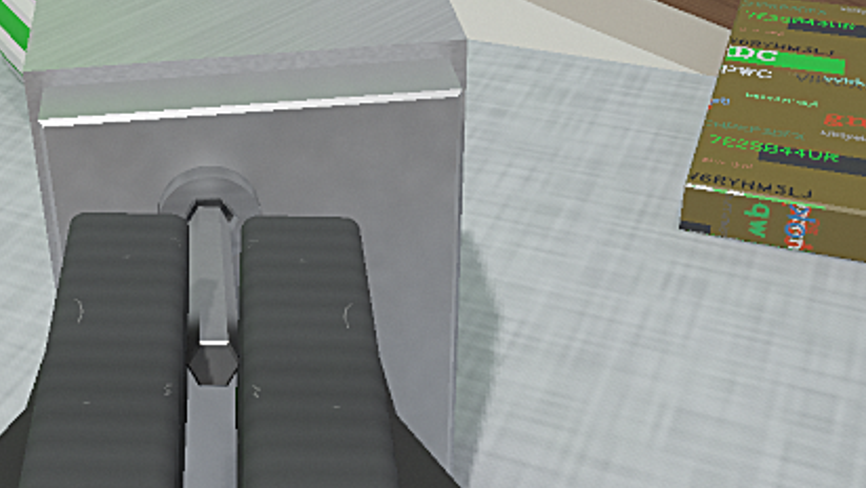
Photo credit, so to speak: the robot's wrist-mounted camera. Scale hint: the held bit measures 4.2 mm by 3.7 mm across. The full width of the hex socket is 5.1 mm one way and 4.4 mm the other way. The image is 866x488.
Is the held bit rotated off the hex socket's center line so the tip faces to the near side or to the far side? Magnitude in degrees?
Far side, 17°
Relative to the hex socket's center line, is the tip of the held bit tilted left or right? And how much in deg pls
0°
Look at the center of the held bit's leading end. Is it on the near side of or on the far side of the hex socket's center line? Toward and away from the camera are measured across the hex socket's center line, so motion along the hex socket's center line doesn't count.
Near side
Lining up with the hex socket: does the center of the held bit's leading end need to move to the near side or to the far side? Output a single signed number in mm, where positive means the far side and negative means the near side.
0.6
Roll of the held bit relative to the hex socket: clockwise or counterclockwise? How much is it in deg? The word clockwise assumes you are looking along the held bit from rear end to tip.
Clockwise, 5°
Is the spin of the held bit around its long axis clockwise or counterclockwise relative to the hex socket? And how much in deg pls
Clockwise, 5°
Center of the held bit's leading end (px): [208, 223]
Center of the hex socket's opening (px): [209, 220]
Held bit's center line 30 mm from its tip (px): [212, 322]
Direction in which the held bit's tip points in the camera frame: [-0.02, -0.22, 0.98]
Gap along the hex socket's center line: 1.5 mm
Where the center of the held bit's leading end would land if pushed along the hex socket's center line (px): [208, 215]
